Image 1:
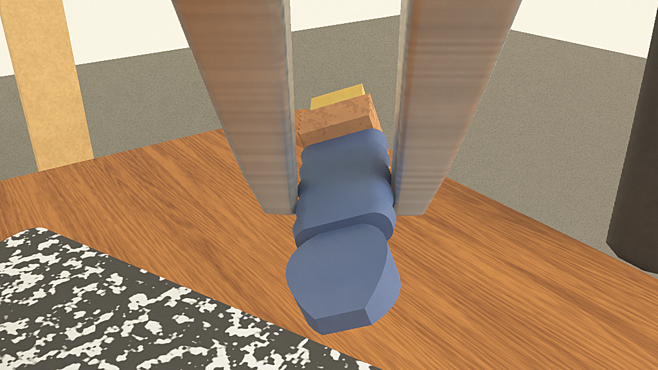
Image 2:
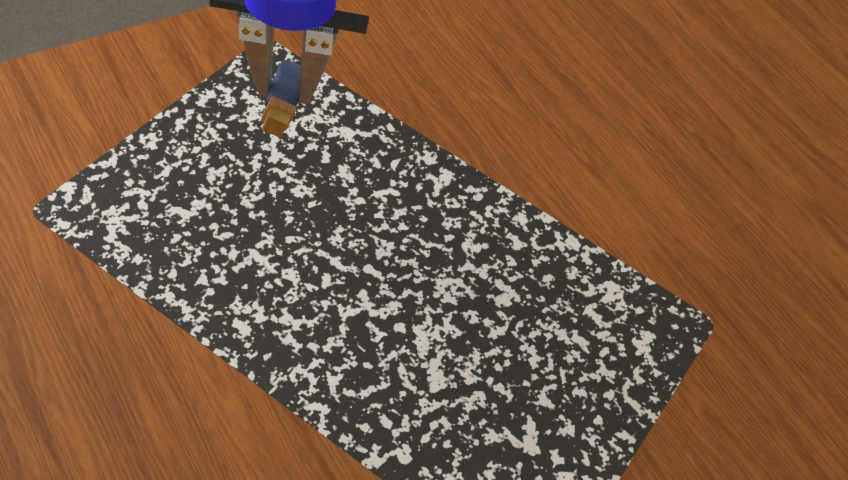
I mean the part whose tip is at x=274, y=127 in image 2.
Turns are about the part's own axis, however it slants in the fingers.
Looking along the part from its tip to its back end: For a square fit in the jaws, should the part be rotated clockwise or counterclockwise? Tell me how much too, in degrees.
counterclockwise, 18 degrees

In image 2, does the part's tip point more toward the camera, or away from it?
toward

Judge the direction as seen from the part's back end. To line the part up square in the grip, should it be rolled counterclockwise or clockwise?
clockwise

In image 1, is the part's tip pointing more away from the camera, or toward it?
away
